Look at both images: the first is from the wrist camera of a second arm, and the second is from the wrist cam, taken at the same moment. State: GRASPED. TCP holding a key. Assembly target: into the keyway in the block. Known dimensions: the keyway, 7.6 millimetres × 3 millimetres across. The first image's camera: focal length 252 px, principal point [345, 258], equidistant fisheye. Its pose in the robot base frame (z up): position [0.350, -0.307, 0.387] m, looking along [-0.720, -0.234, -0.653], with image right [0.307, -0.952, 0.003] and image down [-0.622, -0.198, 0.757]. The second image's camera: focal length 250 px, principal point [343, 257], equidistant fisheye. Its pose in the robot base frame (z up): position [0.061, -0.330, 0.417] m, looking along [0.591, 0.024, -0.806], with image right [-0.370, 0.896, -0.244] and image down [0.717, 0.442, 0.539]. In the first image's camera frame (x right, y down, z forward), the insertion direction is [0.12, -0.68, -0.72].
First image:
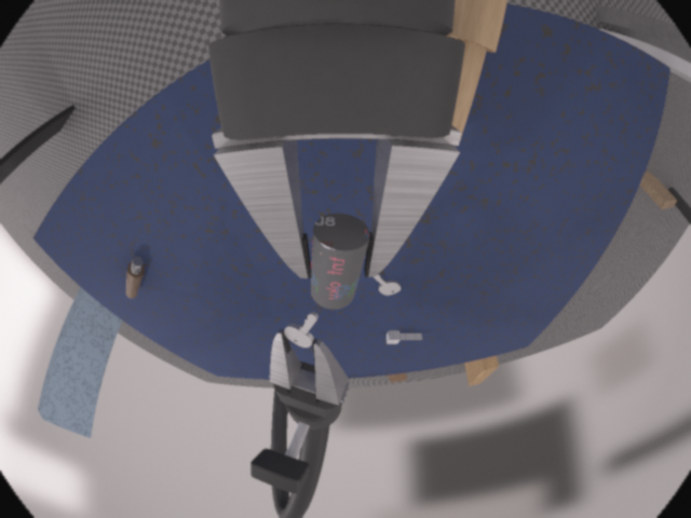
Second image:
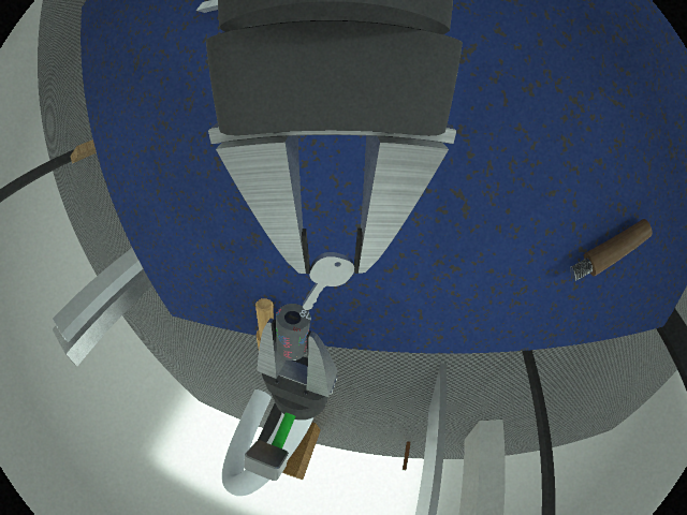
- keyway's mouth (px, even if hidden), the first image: [332, 292]
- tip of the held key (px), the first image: [314, 313]
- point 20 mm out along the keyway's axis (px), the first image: [330, 309]
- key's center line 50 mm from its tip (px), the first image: [296, 339]
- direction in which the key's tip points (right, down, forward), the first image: [0.40, -0.60, -0.69]
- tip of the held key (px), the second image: [305, 308]
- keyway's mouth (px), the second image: [292, 317]
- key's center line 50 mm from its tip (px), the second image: [337, 262]
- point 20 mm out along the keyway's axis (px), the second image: [293, 301]
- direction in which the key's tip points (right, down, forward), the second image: [-0.46, 0.66, 0.59]
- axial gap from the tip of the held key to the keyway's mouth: 22 mm
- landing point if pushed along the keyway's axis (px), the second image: [303, 325]
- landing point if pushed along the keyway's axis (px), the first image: [315, 296]
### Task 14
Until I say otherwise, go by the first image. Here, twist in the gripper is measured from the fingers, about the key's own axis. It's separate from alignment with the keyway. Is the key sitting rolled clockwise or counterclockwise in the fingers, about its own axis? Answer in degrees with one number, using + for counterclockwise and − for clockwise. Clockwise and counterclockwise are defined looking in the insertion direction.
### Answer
+5
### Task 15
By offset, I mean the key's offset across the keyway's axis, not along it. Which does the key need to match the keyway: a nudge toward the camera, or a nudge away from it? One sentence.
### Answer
It needs a nudge away from the camera.
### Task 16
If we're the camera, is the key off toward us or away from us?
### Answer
toward us
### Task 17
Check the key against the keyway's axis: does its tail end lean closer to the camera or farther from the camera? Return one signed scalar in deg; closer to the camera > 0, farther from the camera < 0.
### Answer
-1
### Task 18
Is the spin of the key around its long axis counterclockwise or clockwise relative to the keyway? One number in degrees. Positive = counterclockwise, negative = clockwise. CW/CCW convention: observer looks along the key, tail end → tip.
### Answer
+25
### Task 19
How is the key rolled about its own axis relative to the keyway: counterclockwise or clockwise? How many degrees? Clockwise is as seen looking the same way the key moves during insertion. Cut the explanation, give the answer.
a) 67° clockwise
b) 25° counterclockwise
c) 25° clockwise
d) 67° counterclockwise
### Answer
b
